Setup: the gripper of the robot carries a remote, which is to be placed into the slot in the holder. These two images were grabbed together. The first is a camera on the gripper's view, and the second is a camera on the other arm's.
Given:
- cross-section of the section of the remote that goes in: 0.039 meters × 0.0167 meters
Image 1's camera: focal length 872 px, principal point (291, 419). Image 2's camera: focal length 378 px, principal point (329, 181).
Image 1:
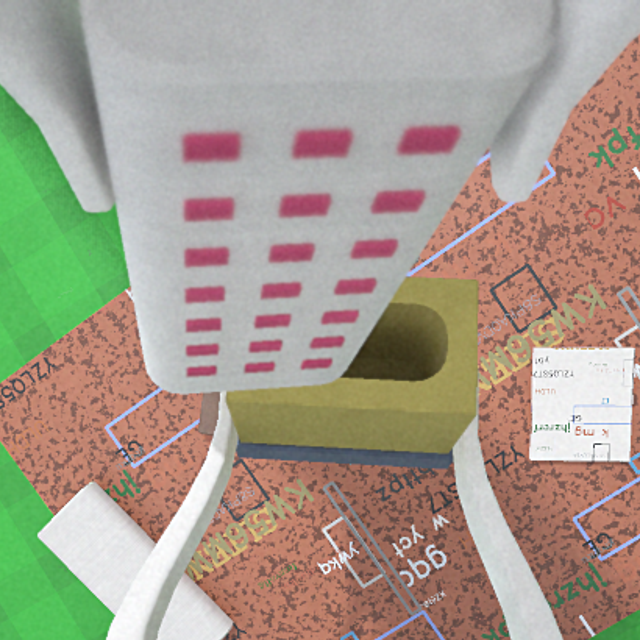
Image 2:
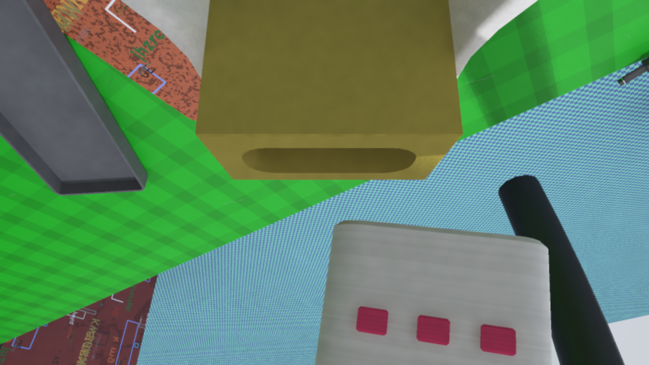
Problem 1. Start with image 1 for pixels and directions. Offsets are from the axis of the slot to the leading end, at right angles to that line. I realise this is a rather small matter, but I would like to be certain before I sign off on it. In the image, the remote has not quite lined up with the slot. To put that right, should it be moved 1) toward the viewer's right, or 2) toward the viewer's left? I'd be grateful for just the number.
1
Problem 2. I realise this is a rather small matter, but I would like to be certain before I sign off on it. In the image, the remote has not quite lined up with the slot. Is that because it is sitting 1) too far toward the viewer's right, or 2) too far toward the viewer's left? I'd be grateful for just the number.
2
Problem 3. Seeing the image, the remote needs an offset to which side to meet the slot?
The right
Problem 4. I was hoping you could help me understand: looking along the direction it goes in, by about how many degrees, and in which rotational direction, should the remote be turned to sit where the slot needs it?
9° clockwise
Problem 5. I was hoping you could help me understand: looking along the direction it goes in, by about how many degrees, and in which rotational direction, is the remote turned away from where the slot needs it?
9° counterclockwise
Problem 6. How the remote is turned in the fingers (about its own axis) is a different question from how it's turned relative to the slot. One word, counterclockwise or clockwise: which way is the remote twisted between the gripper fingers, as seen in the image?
counterclockwise
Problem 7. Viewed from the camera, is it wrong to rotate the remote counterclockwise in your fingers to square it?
Yes
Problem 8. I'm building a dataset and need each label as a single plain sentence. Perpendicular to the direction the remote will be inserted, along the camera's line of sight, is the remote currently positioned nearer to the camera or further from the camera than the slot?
It is positioned nearer to the camera.
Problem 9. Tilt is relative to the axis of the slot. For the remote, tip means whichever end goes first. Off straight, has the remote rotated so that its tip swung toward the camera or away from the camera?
Away from the camera
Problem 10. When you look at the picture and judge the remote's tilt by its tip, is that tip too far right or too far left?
The tip is too far left.
